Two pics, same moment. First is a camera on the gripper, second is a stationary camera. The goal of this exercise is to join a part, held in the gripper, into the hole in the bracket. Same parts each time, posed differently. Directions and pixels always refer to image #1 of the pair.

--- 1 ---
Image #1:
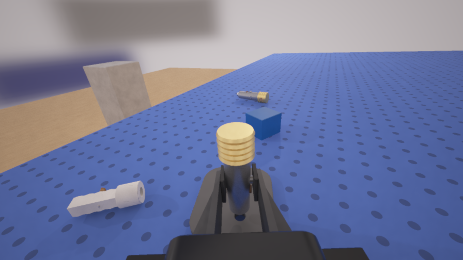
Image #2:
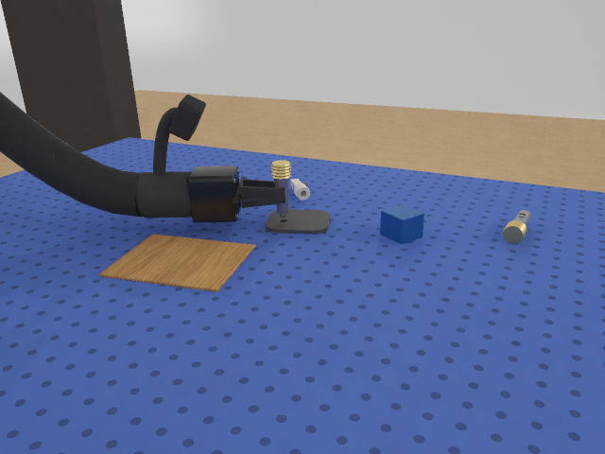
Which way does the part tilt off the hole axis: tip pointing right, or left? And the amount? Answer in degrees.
0°

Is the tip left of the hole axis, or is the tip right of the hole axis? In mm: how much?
0.0 mm

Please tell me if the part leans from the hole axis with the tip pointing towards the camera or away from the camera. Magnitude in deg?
0°

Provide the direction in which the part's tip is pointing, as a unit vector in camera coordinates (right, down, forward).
[0.06, 0.88, 0.47]

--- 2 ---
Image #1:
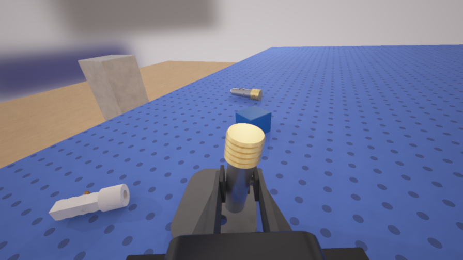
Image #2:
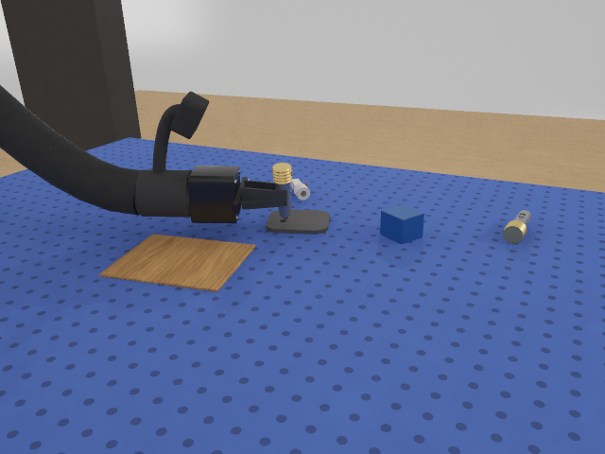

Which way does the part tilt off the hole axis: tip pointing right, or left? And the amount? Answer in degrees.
9° left

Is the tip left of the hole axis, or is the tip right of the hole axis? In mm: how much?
9.4 mm right

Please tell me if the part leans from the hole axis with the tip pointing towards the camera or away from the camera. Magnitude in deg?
3° away

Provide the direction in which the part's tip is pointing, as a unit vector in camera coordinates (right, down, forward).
[-0.09, 0.85, 0.52]
